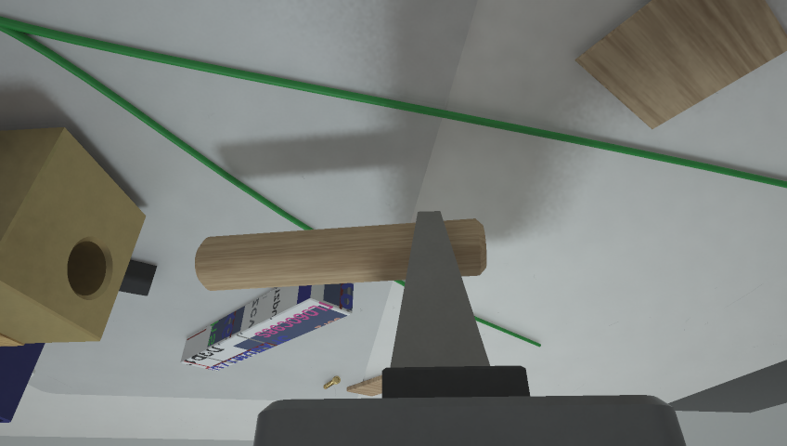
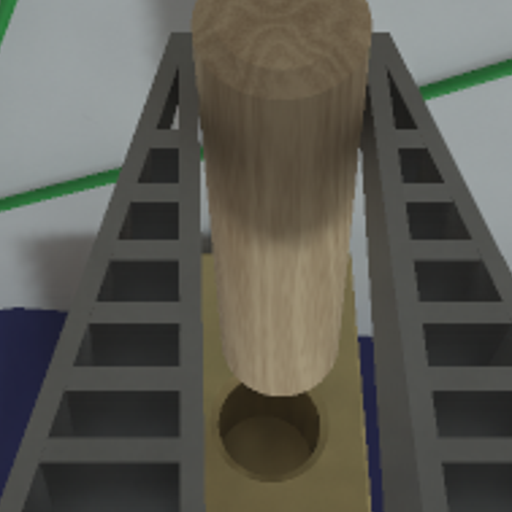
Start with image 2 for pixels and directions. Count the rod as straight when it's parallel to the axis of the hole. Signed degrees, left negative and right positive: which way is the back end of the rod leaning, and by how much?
-2.4°
